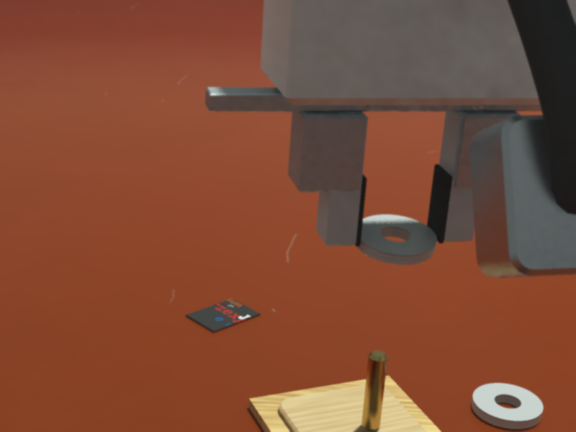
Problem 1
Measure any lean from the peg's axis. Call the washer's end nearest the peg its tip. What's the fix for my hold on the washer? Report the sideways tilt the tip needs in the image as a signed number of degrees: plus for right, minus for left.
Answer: 3°
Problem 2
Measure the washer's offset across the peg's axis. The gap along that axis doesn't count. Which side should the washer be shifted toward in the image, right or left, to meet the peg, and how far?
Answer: Left, 1.4 mm
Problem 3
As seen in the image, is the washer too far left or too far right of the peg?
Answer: Too far right
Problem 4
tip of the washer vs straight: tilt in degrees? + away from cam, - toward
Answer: +6°
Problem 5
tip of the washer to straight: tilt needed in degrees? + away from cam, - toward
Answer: -6°
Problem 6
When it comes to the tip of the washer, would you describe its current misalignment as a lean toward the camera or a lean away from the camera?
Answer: Away
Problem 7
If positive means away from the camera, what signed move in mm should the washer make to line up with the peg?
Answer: +3.3 mm
